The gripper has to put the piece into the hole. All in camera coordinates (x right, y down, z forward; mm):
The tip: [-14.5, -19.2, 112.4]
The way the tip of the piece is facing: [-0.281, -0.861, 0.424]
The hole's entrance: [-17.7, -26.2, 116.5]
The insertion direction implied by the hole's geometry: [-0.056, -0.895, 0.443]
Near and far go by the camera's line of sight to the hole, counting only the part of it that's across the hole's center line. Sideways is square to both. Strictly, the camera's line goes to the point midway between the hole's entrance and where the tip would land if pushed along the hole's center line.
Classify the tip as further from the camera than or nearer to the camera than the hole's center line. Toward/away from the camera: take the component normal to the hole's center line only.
nearer
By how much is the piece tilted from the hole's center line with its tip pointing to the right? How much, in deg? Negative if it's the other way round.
-13
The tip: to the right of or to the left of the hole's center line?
right
